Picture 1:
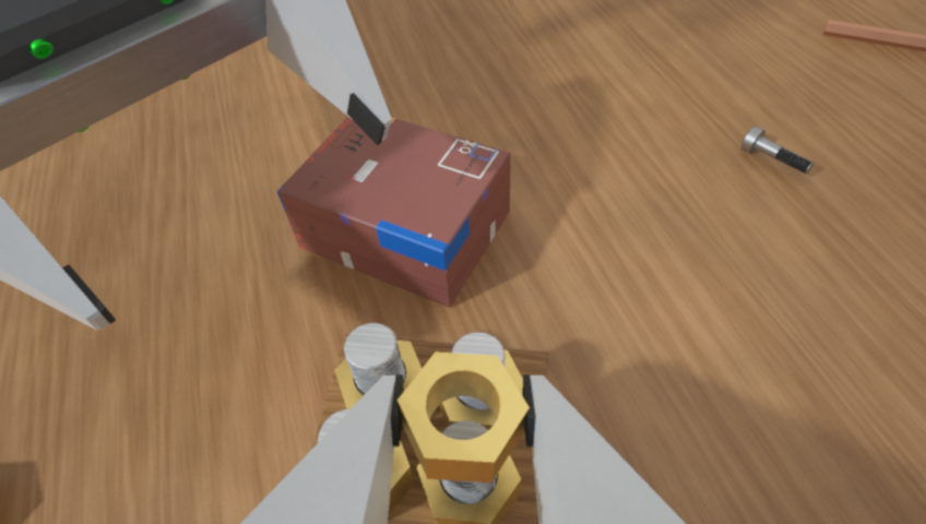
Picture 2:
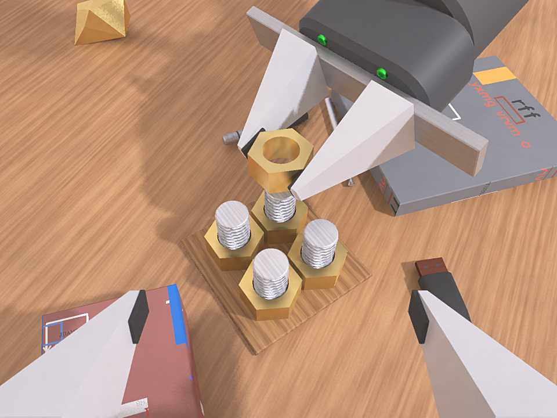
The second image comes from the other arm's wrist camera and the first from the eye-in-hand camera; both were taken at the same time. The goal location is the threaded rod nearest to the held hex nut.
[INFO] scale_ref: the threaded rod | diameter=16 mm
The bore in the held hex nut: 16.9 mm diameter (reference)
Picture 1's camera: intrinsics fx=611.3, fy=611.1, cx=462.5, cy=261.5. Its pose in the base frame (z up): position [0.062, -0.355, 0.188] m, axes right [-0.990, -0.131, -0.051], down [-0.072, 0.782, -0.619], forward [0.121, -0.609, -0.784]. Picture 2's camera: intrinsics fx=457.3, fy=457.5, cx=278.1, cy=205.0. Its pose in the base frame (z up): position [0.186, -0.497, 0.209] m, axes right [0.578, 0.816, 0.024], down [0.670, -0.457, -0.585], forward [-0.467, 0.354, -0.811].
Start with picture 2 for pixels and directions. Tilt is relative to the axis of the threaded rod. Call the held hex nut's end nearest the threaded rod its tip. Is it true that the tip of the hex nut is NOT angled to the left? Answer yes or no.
yes
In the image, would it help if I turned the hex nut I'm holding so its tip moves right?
No
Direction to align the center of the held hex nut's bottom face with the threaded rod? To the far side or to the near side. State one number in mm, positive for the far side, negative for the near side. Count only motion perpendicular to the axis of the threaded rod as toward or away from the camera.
0.2
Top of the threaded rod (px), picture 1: (465, 448)
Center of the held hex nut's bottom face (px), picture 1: (463, 428)
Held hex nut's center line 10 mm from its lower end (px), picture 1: (463, 410)
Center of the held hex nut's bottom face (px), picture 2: (281, 170)
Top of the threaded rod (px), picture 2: (280, 186)
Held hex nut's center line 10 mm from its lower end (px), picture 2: (280, 155)
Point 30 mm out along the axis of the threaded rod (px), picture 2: (282, 143)
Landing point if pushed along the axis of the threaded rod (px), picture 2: (280, 187)
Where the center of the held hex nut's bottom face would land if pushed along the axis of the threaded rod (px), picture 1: (465, 447)
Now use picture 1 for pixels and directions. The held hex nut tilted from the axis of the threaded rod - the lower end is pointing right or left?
Left
